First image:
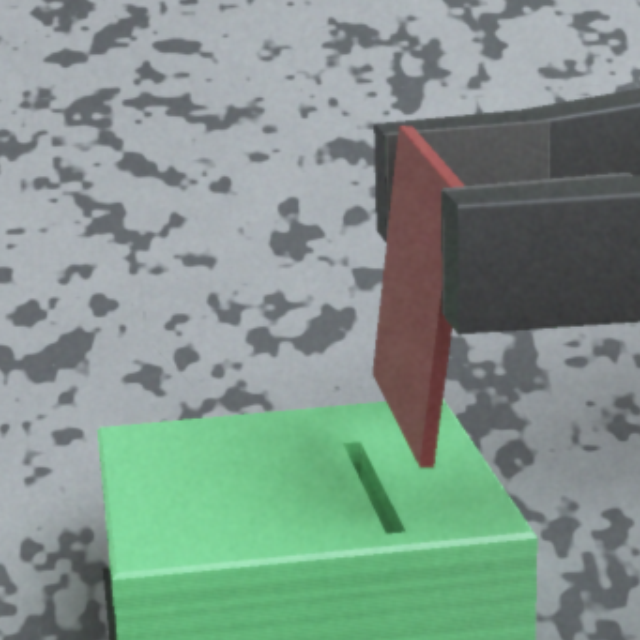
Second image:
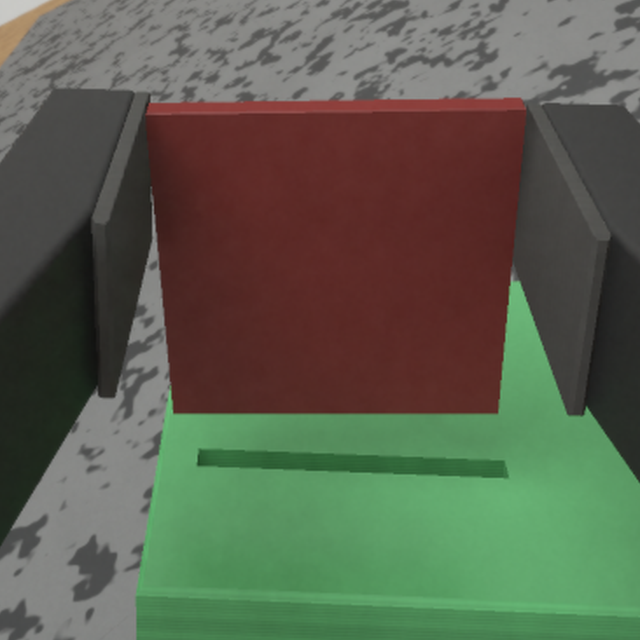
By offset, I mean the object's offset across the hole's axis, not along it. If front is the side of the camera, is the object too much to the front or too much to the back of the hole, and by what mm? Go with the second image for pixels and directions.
Too much to the front, 5.0 mm.
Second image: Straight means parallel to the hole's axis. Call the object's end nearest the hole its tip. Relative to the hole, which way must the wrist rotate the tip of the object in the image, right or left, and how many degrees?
Left, 2 degrees
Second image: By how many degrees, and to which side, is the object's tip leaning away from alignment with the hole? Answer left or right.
2 degrees, right
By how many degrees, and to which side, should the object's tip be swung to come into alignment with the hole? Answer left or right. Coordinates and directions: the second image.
2 degrees, left
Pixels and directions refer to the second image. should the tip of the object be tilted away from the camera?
no
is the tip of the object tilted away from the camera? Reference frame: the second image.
yes
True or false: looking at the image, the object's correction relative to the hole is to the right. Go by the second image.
True
